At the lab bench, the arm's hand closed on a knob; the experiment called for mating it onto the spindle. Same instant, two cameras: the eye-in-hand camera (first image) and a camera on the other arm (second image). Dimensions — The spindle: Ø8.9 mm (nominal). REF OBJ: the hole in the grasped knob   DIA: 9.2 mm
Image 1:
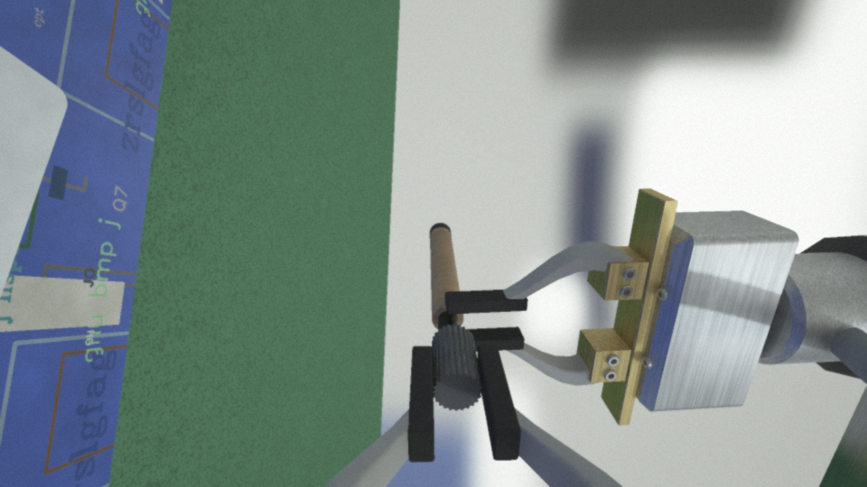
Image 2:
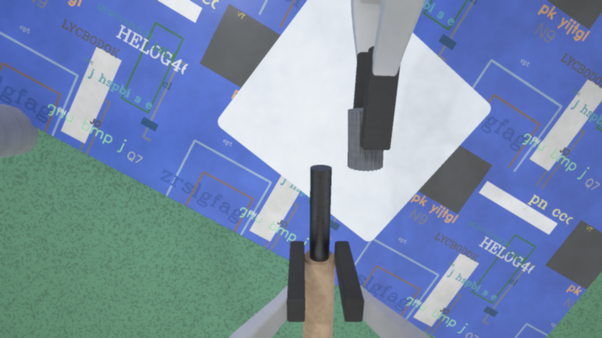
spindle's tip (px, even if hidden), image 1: (453, 383)
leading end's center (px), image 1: (452, 341)
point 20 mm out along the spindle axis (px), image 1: (457, 428)
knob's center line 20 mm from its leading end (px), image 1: (456, 384)
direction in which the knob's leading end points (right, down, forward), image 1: [-0.01, -0.41, 0.91]
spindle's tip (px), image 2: (321, 167)
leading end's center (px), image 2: (365, 166)
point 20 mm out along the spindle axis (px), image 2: (322, 118)
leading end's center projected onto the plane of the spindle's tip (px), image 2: (364, 167)
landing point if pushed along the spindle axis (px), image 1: (452, 340)
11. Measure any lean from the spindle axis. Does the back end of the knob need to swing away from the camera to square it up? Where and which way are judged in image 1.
No
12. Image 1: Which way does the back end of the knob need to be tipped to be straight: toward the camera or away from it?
The back end needs to be tipped toward the camera.
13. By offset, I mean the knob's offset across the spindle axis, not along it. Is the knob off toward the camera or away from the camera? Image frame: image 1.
toward the camera
